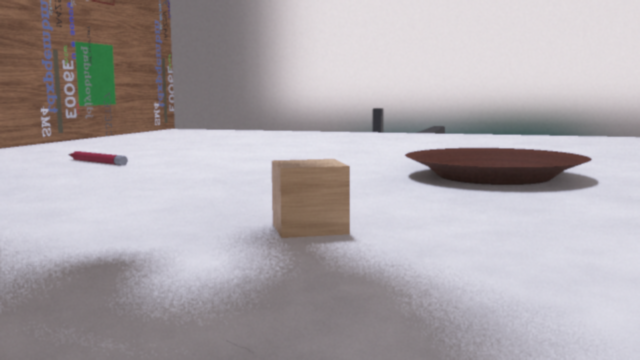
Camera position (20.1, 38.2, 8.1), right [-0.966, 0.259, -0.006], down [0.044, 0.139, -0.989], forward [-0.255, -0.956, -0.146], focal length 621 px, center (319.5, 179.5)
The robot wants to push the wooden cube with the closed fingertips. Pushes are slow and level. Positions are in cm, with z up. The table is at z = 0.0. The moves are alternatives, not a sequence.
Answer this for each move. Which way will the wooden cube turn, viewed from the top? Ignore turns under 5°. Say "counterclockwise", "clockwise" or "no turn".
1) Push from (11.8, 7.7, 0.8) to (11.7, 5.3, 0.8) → no turn
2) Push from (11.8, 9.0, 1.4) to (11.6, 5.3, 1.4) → no turn
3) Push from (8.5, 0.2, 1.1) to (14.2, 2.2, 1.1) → counterclockwise
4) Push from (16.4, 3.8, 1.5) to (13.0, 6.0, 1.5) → counterclockwise
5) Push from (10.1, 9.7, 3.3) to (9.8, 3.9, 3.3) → counterclockwise
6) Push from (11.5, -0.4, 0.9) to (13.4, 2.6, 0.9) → counterclockwise
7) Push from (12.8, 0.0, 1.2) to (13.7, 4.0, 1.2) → counterclockwise
